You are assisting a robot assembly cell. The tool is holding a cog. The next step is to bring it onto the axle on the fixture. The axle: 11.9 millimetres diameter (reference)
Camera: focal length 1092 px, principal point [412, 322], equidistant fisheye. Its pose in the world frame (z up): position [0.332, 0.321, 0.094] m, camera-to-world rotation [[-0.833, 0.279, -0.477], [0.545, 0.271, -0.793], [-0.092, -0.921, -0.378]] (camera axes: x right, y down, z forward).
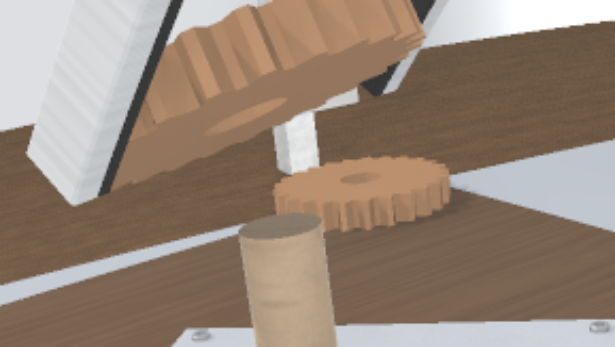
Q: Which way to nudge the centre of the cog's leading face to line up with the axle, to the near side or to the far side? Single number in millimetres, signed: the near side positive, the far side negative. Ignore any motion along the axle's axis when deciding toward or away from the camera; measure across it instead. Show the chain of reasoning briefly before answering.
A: Lower end at [245, 116], axle at [280, 225]
Gap along the axis ≈ 15.6 mm
Pushed straight on, it lands at [259, 222]
Its miss has a component of 5.9 px to the far side
Scale that way ≈ 1.96 px/mm
Offset = 5.9 / 1.96 = 3.0 mm
=> 3.0

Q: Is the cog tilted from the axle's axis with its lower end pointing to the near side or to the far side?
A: near side

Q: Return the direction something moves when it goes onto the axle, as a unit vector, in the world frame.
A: [0.00, 0.00, -1.00]

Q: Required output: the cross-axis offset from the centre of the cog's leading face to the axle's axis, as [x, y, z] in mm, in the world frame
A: [-1.4, 3.9, 0.0]

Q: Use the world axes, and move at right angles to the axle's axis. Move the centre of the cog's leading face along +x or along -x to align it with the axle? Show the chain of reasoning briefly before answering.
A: Move right ≈ 2.8 mm, along [-0.91, 0.40, 0.00]
Move to the far side ≈ -3.0 mm, along [-0.40, -0.91, 0.00]
x: 2.8 × -0.91 + -3.0 × -0.4 = -1.3 mm
=> -x

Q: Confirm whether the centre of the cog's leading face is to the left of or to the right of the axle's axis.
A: left

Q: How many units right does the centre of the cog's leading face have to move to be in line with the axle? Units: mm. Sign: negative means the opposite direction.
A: 2.8

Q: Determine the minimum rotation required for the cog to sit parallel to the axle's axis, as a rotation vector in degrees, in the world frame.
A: [-23, -7, 0]

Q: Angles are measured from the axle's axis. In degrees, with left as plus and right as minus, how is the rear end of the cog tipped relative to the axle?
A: +16°

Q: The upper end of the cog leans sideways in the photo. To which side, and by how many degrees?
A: Left, 16°

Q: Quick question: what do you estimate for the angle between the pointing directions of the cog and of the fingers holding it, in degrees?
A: 63 deg

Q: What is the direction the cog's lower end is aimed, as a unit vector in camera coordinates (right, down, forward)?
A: [0.40, 0.91, 0.10]

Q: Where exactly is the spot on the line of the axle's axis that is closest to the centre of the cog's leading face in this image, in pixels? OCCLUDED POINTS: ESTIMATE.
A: [265, 118]
